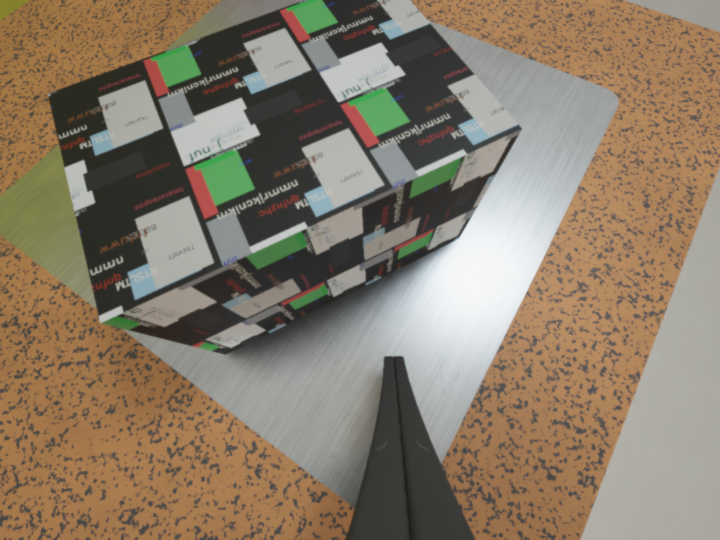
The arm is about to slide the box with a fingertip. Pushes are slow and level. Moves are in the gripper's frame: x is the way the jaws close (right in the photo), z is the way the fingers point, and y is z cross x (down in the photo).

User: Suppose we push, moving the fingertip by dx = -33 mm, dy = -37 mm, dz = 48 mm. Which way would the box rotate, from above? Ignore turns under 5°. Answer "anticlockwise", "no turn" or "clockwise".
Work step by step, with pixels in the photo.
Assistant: The push goes from (393, 363) to (326, 242).
In the photo, it goes mostly up.
The center of mass is at (297, 181). Projected to the push's height, it's at (307, 211).
The push's line passes through the center of mass.
Pushing up, through the center of mass, slides it with almost no turn.
Answer: no turn

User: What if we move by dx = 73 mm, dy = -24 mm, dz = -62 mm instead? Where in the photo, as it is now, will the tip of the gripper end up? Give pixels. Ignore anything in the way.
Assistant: (696, 482)
